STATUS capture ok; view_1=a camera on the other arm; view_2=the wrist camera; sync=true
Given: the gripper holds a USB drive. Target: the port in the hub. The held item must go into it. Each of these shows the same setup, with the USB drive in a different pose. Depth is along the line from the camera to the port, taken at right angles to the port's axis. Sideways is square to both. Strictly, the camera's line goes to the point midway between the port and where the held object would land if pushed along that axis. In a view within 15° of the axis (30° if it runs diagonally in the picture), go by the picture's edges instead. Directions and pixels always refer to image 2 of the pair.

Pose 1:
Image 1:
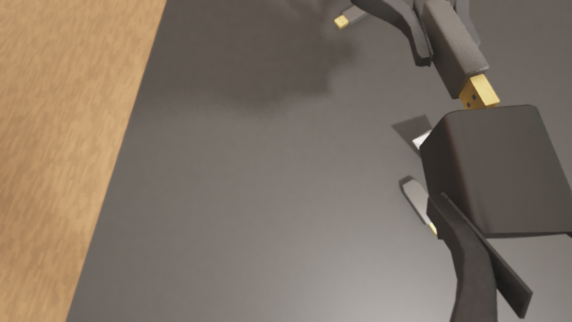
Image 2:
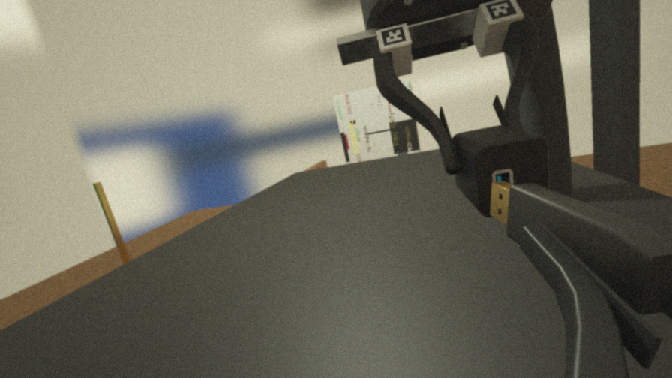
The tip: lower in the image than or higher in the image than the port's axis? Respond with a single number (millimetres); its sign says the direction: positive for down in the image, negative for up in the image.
1.1

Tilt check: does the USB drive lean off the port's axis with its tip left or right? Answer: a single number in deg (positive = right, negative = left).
-10

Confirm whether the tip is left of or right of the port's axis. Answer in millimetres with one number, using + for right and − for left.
-5.0

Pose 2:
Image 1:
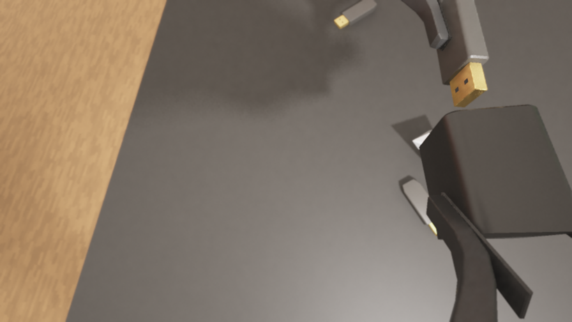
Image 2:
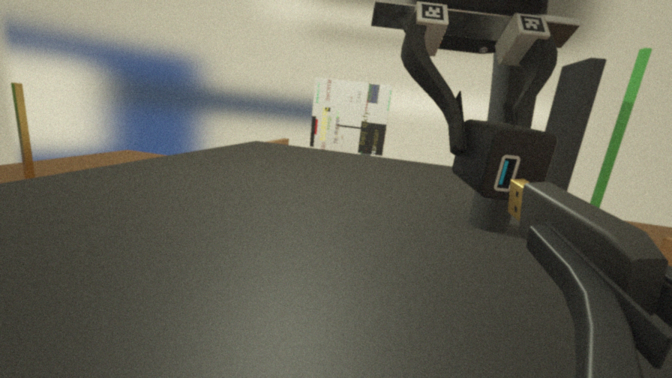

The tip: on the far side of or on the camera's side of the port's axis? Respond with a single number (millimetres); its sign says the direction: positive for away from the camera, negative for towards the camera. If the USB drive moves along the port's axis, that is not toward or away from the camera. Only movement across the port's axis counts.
-2.1

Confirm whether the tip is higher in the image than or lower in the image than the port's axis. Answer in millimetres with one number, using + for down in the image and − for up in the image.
5.1

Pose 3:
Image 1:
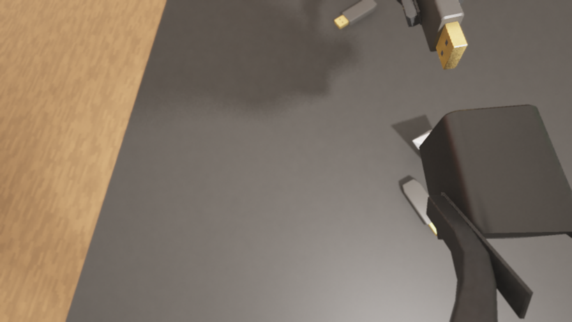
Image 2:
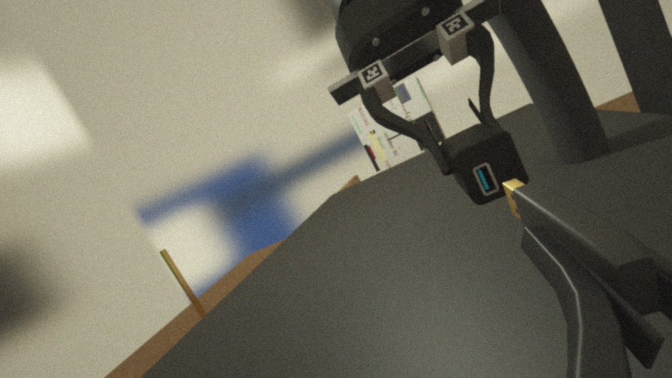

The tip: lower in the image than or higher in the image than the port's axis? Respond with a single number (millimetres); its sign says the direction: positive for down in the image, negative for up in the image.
-2.5

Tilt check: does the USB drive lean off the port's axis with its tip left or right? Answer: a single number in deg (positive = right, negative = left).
-2

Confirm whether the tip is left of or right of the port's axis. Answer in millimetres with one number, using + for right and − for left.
-0.4

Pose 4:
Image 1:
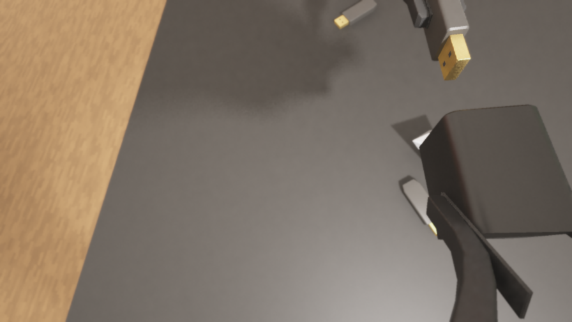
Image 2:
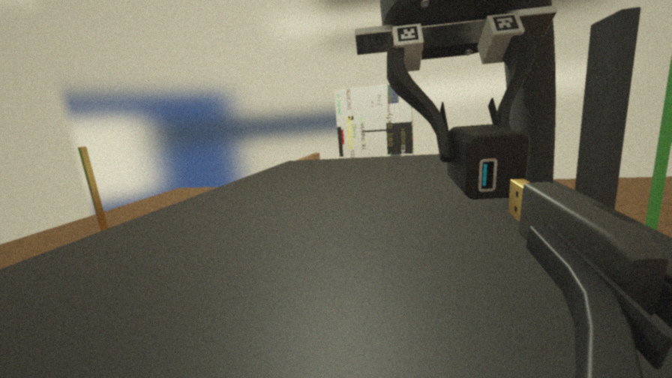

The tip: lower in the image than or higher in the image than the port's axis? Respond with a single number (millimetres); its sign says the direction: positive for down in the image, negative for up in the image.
0.0

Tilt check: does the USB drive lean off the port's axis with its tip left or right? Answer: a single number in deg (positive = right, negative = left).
0

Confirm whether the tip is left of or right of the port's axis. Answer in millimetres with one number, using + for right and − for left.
0.0
